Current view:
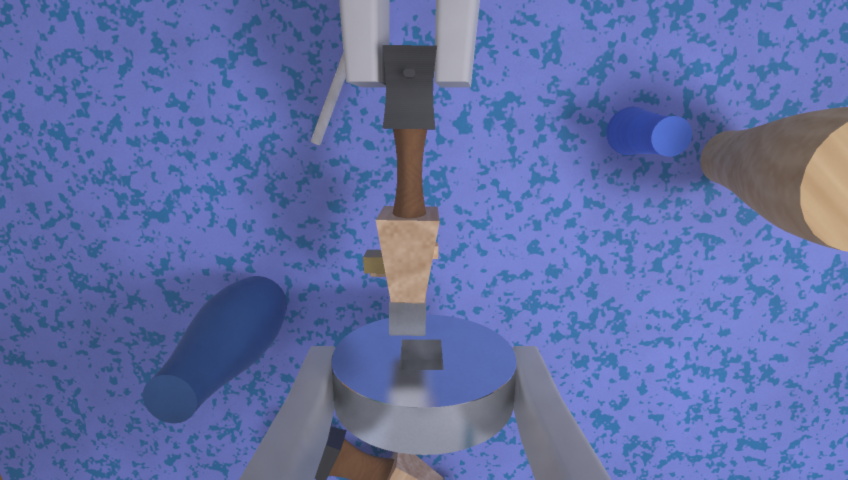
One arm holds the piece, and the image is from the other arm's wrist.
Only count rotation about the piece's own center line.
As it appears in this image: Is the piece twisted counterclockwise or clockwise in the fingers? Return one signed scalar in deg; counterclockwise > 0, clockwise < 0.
8
